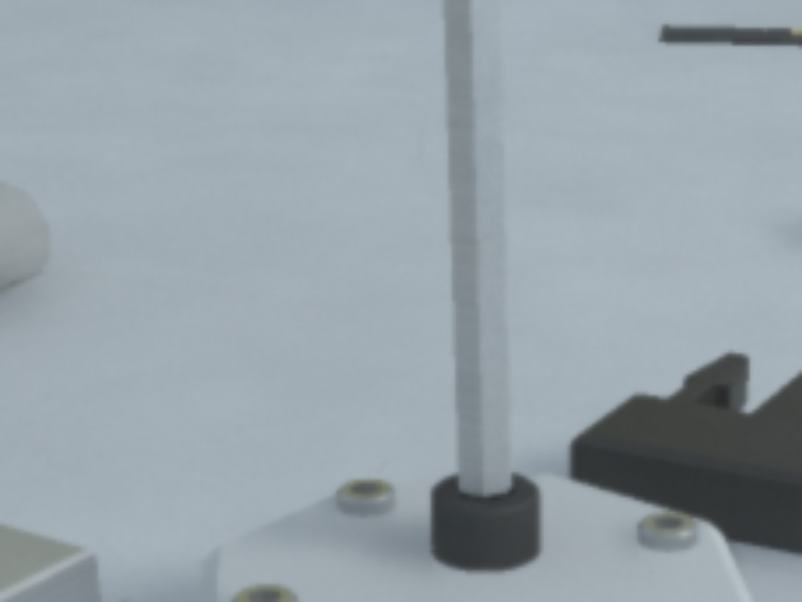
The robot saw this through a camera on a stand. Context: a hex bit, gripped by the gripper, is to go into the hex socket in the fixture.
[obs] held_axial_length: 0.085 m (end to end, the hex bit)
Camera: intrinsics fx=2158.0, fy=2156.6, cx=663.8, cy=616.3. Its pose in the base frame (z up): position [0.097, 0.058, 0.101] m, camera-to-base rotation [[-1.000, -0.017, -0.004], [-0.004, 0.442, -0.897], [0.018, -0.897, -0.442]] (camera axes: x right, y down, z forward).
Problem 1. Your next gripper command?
Twist the hex bit 15° counterclockwise, as seen from its tail end. Then push it straight in.
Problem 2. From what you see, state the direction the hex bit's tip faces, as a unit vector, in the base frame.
[0.00, -0.01, -1.00]
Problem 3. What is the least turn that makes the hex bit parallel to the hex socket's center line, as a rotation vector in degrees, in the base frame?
[0, 0, 0]
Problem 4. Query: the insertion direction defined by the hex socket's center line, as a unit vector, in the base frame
[0.00, 0.00, -1.00]
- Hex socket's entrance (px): (485, 489)
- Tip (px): (485, 487)
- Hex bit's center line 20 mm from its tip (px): (480, 293)
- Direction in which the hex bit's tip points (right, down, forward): [-0.01, 0.89, 0.45]
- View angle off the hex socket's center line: 67°
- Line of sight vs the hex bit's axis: 67°
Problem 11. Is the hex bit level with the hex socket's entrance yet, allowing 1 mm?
Yes
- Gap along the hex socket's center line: 0.2 mm
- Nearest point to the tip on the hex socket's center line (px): (485, 487)
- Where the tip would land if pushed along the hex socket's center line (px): (485, 489)
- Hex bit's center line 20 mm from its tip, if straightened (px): (481, 293)
